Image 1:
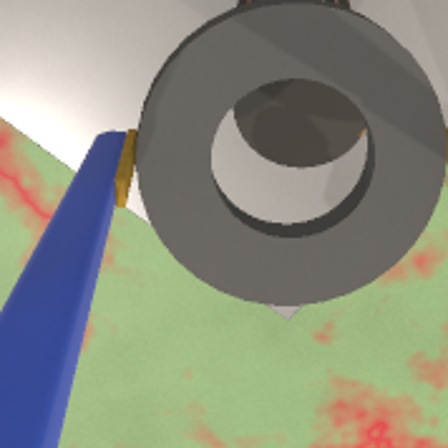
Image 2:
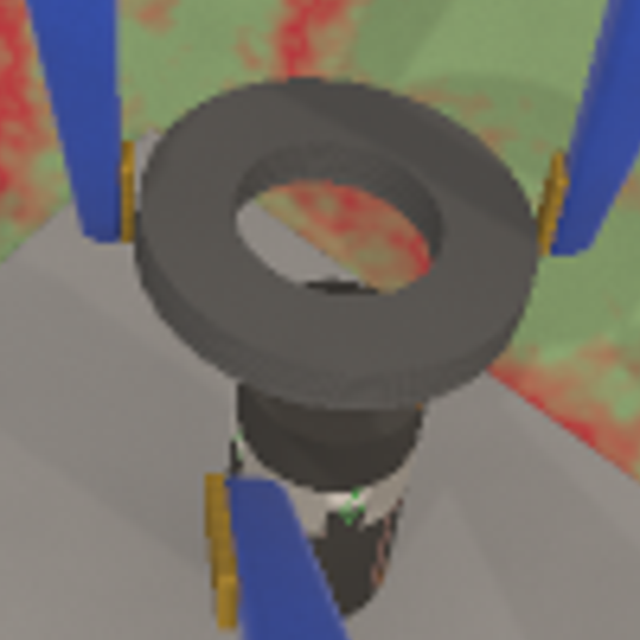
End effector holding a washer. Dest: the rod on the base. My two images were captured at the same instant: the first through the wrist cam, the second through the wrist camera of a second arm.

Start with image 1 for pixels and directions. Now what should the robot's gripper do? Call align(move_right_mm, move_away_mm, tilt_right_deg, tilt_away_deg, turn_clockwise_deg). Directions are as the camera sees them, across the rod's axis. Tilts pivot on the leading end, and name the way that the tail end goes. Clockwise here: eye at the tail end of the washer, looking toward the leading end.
align(2.8, 1.7, -5, 9, 0)
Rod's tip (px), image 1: [302, 104]
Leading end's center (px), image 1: [288, 147]
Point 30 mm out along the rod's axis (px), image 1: [310, 183]
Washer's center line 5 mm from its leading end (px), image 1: [292, 156]
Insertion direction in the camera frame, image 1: [0.00, -0.26, 0.96]
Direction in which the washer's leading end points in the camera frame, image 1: [-0.08, -0.10, 0.99]
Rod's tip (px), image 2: [337, 360]
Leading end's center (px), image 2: [328, 256]
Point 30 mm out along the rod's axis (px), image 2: [361, 224]
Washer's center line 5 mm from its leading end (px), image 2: [336, 227]
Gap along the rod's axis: 21 mm
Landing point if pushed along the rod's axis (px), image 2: [313, 348]
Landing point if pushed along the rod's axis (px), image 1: [285, 96]
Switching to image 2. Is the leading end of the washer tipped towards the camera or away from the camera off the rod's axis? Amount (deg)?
10° towards
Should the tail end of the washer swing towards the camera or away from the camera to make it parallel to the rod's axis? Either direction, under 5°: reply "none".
Towards
